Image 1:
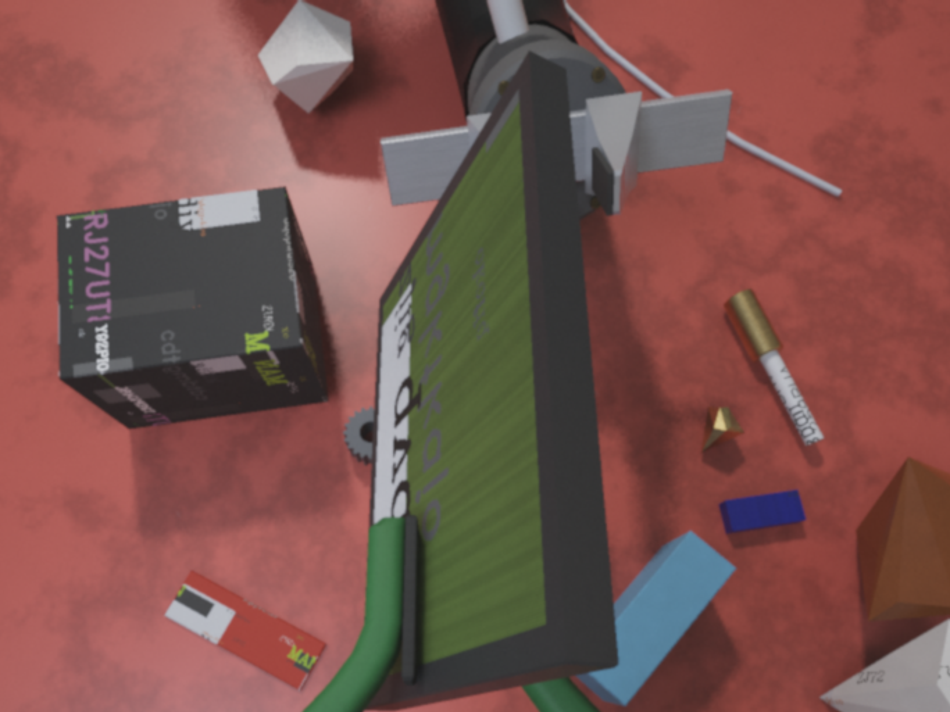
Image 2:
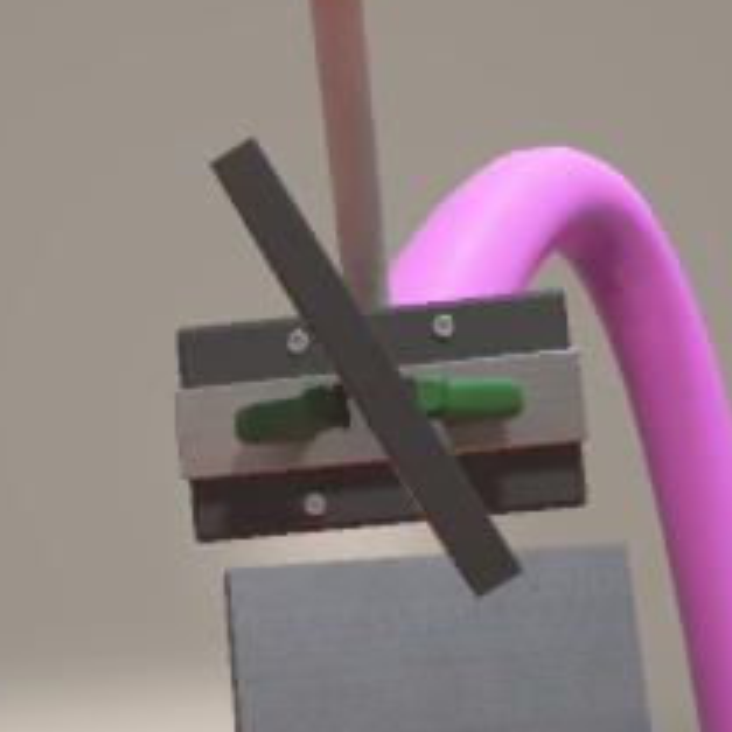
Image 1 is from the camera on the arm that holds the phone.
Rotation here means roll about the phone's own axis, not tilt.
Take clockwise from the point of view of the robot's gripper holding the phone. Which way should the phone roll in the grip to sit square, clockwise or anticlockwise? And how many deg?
anticlockwise, 25.8°
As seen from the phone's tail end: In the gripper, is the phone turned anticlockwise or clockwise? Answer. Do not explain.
clockwise
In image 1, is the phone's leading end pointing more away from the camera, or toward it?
away
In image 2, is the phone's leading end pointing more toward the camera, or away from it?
toward
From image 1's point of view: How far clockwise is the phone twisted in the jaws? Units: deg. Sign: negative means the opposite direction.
25.8
